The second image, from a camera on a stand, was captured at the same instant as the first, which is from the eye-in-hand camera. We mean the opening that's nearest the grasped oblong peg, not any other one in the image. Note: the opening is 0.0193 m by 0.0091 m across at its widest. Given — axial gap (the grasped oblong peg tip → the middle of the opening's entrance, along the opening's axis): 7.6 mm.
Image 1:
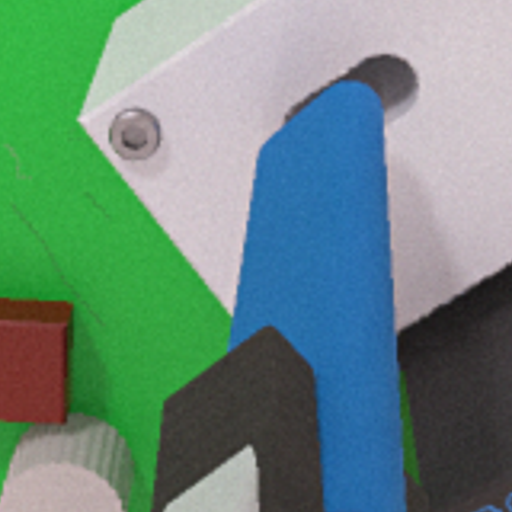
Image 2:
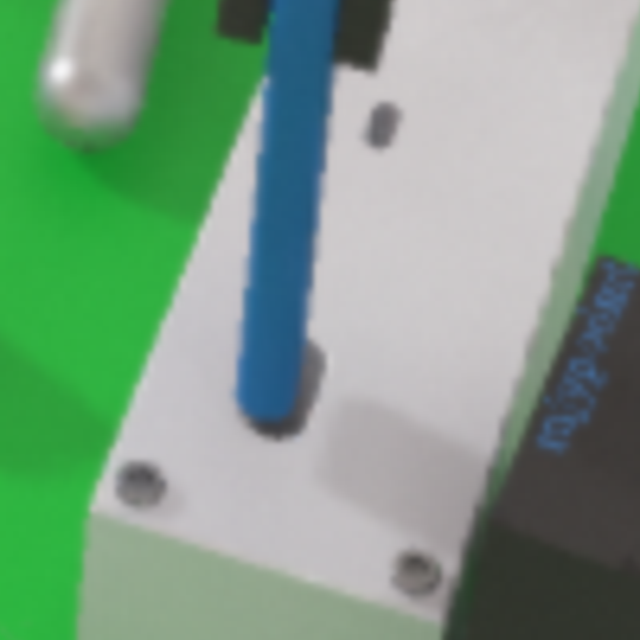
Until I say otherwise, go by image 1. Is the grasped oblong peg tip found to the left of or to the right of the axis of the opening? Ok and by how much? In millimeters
4.4 mm left
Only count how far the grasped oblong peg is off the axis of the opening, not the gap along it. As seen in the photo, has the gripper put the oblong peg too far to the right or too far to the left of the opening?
It has put it too far to the left.
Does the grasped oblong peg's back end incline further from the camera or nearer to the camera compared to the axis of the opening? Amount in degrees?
0.6° further
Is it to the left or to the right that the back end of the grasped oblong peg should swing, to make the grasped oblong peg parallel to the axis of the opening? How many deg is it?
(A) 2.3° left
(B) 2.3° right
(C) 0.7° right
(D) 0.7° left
B
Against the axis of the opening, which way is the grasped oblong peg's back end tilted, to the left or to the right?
left
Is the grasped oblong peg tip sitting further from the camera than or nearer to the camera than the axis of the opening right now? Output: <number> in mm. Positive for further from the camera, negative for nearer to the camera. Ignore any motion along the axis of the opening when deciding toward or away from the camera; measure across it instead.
0.5
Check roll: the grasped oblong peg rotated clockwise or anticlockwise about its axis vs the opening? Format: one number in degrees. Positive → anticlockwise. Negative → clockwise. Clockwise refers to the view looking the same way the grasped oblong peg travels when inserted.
7.3
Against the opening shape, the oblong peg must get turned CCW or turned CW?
CW
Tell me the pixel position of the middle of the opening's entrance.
(351, 110)
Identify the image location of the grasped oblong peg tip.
(319, 137)
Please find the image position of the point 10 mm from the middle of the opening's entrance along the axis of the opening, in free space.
(354, 137)
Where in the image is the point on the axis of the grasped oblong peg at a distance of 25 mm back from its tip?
(315, 220)
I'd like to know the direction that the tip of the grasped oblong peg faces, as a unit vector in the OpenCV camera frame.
[0.06, -0.30, 0.95]
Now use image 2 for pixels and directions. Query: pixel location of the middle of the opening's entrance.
(286, 384)
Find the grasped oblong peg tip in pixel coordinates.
(270, 366)
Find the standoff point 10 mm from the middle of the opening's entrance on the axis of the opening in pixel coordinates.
(292, 337)
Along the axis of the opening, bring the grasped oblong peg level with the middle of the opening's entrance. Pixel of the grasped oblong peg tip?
(266, 402)
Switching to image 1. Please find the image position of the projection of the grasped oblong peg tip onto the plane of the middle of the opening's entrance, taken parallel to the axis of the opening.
(318, 116)
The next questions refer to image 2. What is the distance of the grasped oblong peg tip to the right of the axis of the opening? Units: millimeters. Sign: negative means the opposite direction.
-2.4
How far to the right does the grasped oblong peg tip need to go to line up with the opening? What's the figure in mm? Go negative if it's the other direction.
2.4
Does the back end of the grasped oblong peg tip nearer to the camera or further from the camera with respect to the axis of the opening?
nearer
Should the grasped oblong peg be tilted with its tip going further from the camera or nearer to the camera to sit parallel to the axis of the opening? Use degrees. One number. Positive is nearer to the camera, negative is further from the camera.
2.1
